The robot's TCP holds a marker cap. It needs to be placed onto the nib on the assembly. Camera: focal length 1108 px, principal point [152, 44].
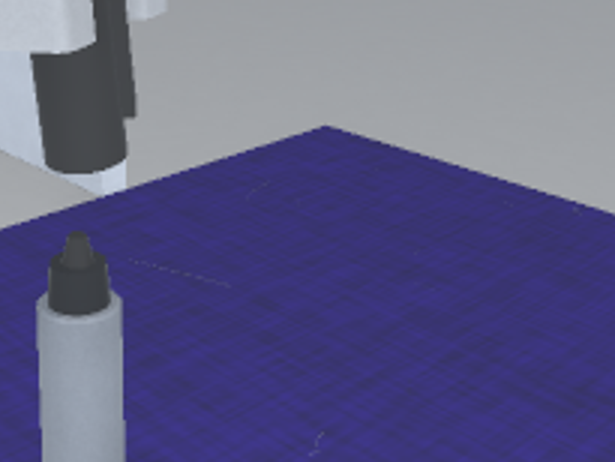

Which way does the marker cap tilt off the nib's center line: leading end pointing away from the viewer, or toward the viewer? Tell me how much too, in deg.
Away, 2 degrees
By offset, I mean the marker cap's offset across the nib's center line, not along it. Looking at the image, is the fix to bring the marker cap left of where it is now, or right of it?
The fix is to bring it left.
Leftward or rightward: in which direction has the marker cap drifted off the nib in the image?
Rightward
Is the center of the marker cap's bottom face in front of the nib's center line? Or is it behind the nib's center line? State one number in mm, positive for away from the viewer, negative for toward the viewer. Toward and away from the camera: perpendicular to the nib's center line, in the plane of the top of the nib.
8
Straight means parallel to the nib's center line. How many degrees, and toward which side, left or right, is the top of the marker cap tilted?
5 degrees, left
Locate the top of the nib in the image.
[77, 235]
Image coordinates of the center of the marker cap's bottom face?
[86, 158]
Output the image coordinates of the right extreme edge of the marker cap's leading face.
[128, 153]
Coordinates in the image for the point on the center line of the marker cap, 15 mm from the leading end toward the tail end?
[76, 76]
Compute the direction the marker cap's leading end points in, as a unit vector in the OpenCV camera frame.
[0.10, 0.95, 0.29]
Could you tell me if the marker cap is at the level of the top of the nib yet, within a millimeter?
No
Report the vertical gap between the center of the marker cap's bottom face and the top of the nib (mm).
11 mm
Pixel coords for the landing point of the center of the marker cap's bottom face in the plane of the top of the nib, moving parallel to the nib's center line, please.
[88, 215]
